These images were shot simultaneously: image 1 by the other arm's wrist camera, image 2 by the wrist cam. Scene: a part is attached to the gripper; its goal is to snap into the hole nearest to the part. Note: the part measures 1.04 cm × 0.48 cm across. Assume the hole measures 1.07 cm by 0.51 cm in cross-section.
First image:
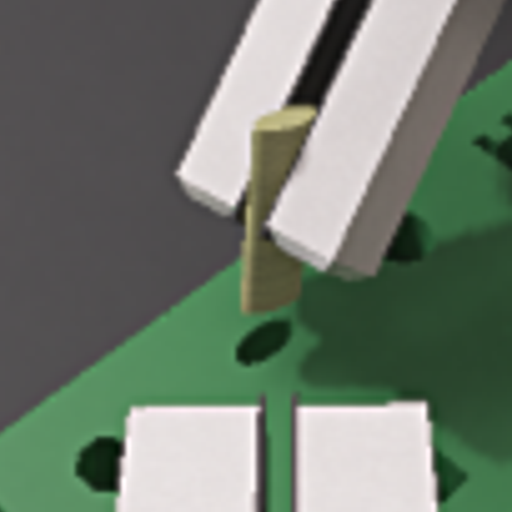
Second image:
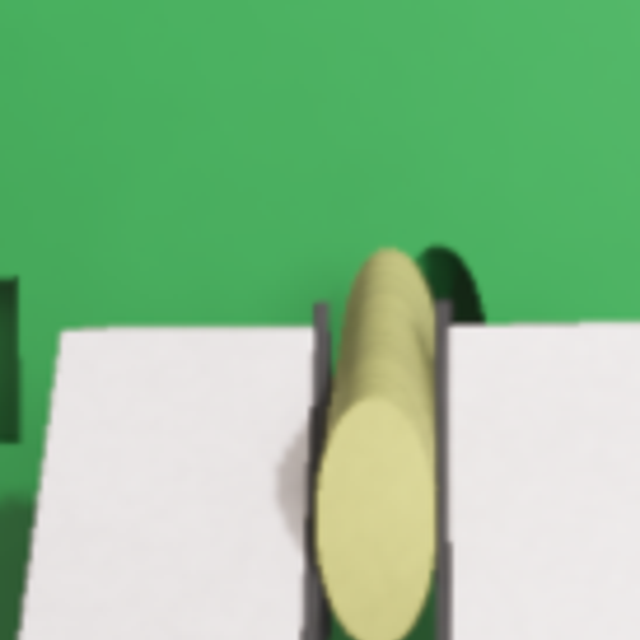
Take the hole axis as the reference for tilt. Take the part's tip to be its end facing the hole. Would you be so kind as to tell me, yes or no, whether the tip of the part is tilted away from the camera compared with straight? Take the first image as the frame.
No

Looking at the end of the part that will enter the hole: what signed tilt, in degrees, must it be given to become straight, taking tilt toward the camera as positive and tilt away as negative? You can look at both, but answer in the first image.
-20°

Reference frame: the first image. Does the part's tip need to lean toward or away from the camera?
It needs to lean away from the camera.

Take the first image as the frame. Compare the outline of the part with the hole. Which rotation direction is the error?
Clockwise

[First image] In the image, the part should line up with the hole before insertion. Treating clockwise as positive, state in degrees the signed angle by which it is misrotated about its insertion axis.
+3°

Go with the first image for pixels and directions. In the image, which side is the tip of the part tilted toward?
Right
